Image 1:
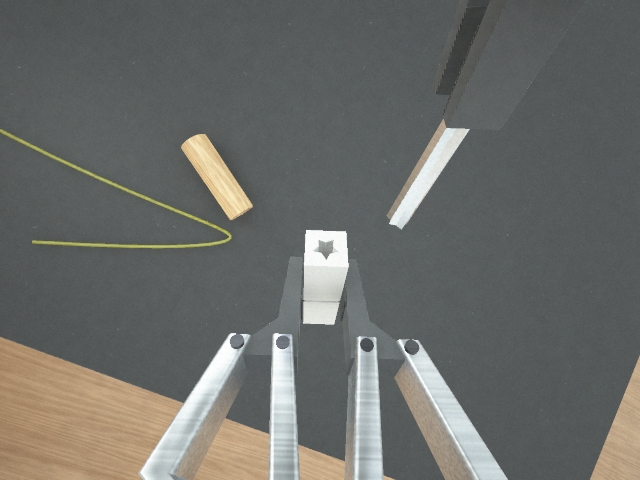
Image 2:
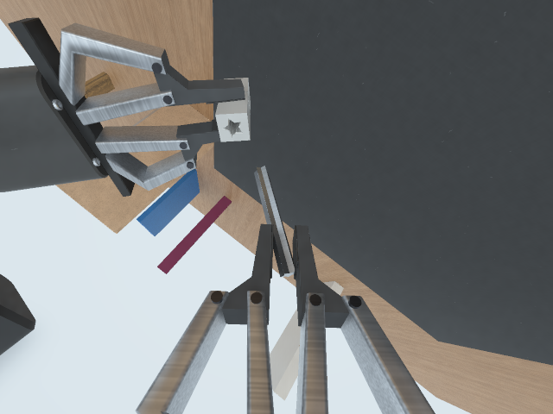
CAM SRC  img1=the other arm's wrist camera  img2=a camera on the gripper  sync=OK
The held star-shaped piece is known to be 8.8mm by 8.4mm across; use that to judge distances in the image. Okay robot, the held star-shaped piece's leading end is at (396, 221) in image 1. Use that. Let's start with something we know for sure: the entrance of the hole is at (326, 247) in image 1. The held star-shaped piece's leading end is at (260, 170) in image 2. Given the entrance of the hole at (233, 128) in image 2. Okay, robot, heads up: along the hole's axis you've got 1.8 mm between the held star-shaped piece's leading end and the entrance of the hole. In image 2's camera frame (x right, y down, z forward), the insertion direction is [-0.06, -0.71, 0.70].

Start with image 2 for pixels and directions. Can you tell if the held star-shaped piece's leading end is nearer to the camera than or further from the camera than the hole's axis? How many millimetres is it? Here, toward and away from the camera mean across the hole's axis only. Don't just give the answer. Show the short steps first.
Image 2: tip at (260, 170), hole at (233, 128)
Image 1: tip at (396, 221), hole at (326, 247)
Let g be the gap along the axis, d the offset away from image 2's camera, and s the offset to the right in image 2
s ≈ 16.4 mm
In image 2 it looks 22.3 mm out along the axis: 0.47 g + 0.88 d - 0.11 s = 22.3
In image 1 it looks 13.8 mm out along the axis: 0.6 g - 0.02 d + 0.8 s = 13.8
Solving: g = 2.0 mm, d = 26.3 mm
=> Further, 26.3 mm
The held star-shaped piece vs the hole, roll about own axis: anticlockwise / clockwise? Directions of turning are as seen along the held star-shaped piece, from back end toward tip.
Anticlockwise
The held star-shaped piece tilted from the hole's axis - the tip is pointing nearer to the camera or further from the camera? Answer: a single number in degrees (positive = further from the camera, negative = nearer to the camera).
-13
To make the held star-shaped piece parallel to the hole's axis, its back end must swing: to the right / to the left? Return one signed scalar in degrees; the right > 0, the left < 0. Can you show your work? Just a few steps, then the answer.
Tip at (260, 170)
50 mm back along its center line: (280, 242)
If it were straight, that would be at (263, 233)
The difference has a component of 19.3 px to the right
At about 1.97 px/mm, that's 19.3 / 1.97 = 9.8 mm
Its back end leans asin(9.8 / 50) = 11° that way, so its tip points to the left
=> -11
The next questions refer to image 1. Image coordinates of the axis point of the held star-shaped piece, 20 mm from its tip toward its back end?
(422, 180)
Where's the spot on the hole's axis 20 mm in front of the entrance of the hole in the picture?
(330, 210)
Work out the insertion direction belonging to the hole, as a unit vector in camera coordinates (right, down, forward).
[-0.04, 0.62, 0.78]
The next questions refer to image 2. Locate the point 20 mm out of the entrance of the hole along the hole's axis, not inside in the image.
(231, 147)
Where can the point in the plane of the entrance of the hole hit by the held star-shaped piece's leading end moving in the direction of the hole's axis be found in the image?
(260, 168)
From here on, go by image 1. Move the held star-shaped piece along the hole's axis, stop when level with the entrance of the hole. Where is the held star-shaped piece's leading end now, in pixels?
(394, 224)
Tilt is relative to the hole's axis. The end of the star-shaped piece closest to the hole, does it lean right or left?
It leans left.
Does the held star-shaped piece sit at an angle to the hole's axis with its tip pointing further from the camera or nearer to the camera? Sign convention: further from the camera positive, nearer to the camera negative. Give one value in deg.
-13
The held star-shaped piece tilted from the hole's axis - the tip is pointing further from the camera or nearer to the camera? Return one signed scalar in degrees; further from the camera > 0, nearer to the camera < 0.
-13
